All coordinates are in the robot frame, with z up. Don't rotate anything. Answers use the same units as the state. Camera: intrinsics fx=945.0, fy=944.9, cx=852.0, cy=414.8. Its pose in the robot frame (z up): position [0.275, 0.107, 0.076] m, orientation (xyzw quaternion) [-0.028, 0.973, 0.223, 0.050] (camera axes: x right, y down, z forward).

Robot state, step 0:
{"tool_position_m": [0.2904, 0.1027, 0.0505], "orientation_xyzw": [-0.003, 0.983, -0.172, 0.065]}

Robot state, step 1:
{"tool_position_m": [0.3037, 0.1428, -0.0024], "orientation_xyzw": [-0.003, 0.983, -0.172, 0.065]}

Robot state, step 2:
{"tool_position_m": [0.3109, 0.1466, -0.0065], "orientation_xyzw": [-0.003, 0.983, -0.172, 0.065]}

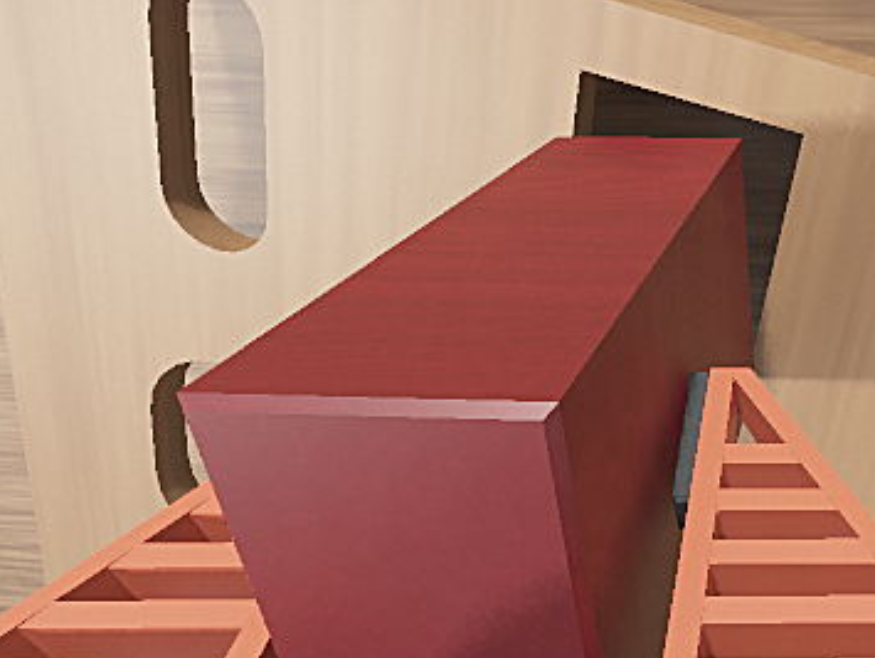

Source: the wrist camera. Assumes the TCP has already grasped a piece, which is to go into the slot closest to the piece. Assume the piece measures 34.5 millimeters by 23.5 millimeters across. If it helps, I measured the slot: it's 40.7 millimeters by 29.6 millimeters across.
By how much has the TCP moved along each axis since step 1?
[0.0072, 0.0038, -0.0041]

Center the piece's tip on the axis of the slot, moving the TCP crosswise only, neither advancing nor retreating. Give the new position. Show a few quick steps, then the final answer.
Now at [0.3109, 0.1466, -0.0065]
Move by [0.0004, -0.0013, 0.0000]
x: 0.3109 + 0.0004 = 0.3113
y: 0.1466 - 0.0013 = 0.1453
z: -0.0065 + 0.0000 = -0.0065
Answer: [0.3113, 0.1453, -0.0065]
